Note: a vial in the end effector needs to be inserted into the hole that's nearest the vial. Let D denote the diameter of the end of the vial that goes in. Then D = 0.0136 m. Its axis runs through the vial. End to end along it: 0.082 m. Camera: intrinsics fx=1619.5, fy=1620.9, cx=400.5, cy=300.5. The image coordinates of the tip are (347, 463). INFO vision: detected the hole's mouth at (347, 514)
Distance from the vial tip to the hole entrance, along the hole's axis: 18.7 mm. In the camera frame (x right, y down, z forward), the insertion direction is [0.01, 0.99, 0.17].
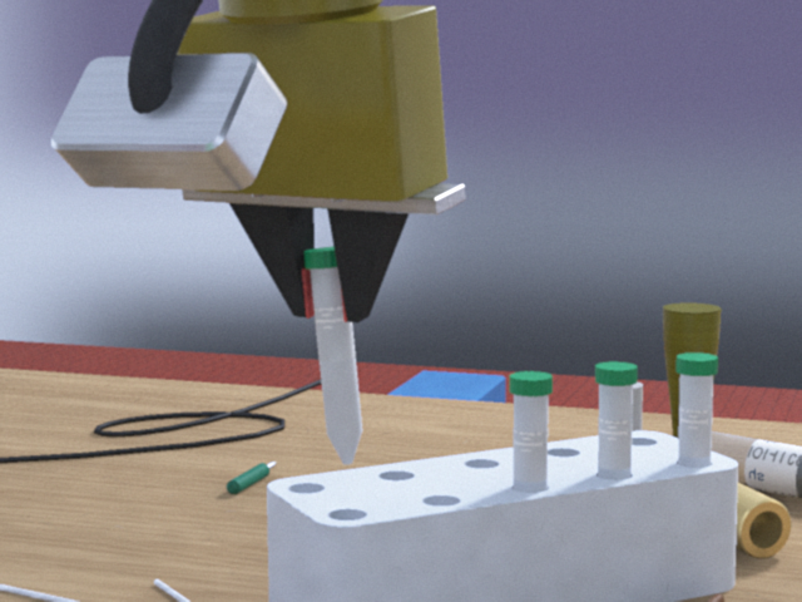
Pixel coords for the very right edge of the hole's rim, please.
(367, 514)

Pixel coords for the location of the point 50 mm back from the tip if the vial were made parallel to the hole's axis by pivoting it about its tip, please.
(346, 334)

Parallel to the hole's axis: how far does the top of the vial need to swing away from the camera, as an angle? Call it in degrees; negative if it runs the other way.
-3

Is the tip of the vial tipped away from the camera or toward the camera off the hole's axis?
toward

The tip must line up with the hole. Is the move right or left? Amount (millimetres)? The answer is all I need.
left, 0.4 mm

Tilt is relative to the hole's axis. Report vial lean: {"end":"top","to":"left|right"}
{"end":"top","to":"left"}

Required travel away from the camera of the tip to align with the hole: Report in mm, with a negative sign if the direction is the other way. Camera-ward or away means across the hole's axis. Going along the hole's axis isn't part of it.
-4.3

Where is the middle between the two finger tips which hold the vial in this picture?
(331, 317)

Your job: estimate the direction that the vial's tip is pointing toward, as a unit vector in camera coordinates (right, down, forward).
[0.09, 0.99, 0.12]

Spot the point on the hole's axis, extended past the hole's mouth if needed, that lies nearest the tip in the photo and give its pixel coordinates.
(346, 466)

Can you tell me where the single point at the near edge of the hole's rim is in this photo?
(347, 520)

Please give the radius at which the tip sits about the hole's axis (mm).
4.3 mm
